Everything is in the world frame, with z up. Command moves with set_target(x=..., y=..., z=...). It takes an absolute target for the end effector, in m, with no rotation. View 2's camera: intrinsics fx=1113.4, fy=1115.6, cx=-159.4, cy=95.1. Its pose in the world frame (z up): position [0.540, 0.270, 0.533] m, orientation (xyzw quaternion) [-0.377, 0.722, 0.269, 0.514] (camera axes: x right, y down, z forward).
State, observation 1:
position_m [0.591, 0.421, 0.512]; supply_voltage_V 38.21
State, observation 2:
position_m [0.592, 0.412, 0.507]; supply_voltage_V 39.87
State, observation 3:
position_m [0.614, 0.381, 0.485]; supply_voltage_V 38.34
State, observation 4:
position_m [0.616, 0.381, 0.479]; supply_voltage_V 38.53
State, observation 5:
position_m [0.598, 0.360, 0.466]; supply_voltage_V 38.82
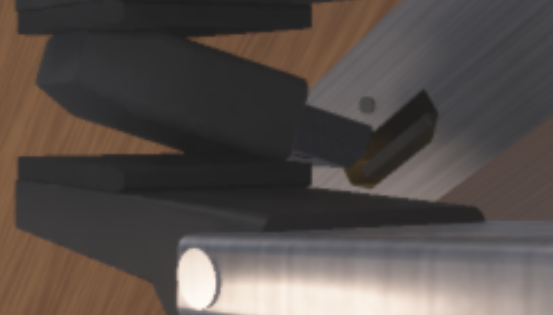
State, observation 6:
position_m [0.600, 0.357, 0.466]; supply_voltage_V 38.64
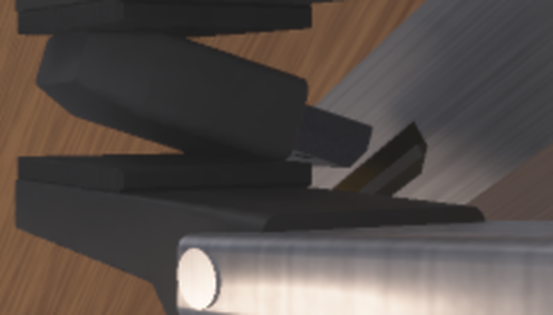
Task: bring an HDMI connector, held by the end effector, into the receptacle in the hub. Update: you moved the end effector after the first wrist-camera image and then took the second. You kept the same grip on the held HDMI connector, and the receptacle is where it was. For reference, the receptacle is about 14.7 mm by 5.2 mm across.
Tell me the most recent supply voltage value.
38.64 V

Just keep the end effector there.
set_target(x=0.600, y=0.357, z=0.466)

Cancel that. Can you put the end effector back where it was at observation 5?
set_target(x=0.598, y=0.360, z=0.466)
